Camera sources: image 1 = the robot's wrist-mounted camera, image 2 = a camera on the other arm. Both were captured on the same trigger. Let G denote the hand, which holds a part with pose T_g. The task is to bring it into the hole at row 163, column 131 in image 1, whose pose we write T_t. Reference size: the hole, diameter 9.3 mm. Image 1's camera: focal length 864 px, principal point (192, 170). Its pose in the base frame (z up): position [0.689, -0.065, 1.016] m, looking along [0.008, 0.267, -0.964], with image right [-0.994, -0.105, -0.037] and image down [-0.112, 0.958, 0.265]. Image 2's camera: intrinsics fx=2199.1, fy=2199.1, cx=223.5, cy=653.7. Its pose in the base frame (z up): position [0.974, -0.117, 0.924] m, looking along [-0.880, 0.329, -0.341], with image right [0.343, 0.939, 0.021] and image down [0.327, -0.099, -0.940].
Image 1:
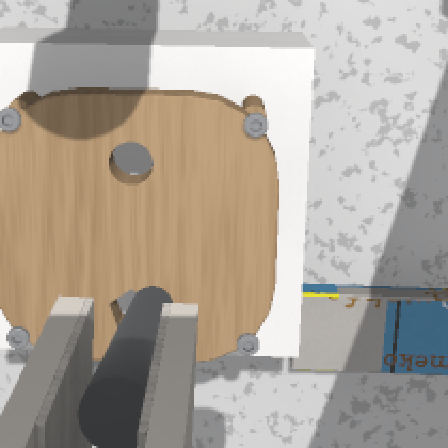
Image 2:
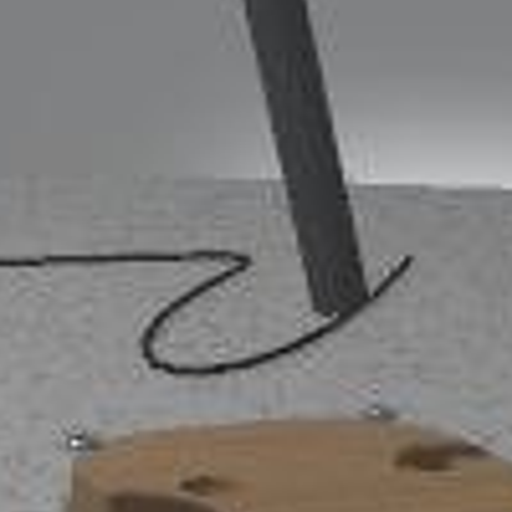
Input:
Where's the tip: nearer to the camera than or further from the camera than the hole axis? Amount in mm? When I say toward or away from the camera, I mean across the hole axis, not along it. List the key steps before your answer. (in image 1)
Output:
Image 1: tip at (152, 307), hole at (131, 163)
Image 2: tip at (341, 305), hole at (213, 485)
Let g be the gap along the axis, d the offset away from image 1's camera, and s the offset to the right in image 1
s ≈ 11.8 mm
In image 1 it looks 23.7 mm out along the axis: 0.28 g + 0.95 d - 0.11 s = 23.7
In image 2 it looks 25.3 mm out along the axis: 0.96 g + 0.05 d + 0.26 s = 25.3
Solving: g = 22.1 mm, d = 19.8 mm
Answer: Further, 19.8 mm
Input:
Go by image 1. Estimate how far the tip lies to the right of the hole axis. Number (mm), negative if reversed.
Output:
11.8
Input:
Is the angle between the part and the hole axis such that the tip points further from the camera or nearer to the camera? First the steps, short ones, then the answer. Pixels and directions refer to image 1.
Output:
If it were straight, the part would be seen about 25° from end-on
It's seen about 9° from end-on
Its back end leans 25 - 9 = 16° nearer to the camera, so its tip points further from the camera
Answer: Further
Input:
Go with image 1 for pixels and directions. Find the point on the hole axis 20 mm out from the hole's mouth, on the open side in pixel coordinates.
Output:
(119, 191)
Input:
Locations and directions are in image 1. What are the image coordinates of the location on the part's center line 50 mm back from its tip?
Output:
(132, 367)
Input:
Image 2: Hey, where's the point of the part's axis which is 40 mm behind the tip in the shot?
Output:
(278, 17)
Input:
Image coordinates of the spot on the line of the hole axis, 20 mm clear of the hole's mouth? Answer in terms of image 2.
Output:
(215, 340)
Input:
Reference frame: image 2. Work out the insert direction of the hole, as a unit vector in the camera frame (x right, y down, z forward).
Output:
[-0.02, 0.94, 0.34]
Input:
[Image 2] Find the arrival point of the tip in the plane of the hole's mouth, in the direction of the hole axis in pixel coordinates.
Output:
(335, 459)
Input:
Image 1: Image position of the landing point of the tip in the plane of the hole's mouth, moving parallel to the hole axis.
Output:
(160, 264)
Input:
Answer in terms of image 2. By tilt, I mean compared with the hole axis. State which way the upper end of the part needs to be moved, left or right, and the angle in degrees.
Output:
Right, 14 degrees
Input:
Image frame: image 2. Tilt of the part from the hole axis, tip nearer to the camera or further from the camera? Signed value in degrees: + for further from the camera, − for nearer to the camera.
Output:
6
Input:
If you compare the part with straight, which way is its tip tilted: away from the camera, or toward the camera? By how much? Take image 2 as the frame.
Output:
Away from the camera, 6 degrees
